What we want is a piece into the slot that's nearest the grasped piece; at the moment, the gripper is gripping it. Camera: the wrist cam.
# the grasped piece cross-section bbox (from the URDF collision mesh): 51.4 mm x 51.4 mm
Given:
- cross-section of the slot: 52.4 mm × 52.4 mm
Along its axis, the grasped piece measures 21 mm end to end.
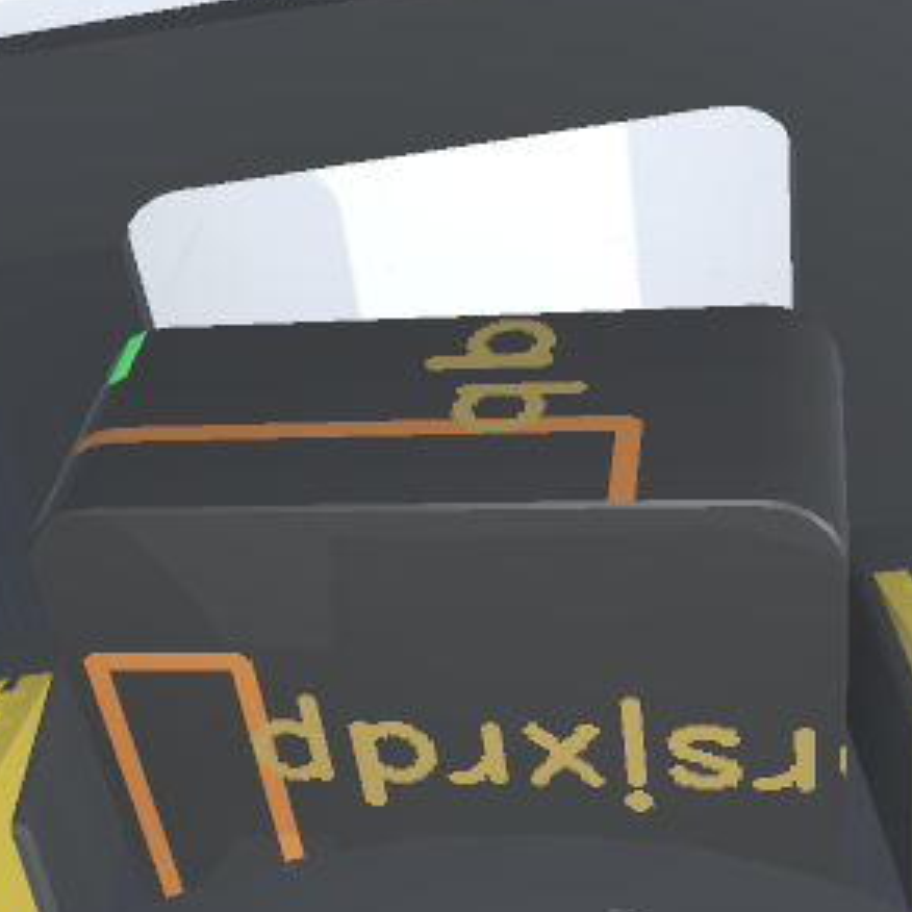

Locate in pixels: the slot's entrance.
(488, 428)
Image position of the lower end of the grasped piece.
(494, 595)
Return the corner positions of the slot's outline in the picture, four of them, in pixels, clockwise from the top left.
(107, 201), (796, 94), (806, 616), (248, 687)
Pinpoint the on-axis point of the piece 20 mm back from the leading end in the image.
(460, 788)
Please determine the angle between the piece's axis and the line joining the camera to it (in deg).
43 degrees
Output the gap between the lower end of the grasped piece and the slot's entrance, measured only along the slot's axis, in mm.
18.8 mm
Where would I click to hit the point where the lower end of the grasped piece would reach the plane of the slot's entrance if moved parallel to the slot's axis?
(481, 450)
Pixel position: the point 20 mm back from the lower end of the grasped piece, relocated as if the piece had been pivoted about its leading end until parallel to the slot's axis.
(512, 786)
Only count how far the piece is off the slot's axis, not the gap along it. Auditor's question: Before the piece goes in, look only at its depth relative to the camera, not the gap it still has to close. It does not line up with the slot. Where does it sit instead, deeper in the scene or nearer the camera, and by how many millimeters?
Deeper in the scene, 2.2 mm
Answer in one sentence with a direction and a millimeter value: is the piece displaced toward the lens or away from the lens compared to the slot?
It is displaced 2.2 mm away from the lens.
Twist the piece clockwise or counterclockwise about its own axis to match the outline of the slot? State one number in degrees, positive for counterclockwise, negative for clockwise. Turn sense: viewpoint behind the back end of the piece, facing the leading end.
1
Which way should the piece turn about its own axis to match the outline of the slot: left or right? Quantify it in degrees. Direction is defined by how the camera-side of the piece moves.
Left, 1 degree
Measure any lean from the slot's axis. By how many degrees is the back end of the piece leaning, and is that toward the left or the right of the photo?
10°, toward the left.
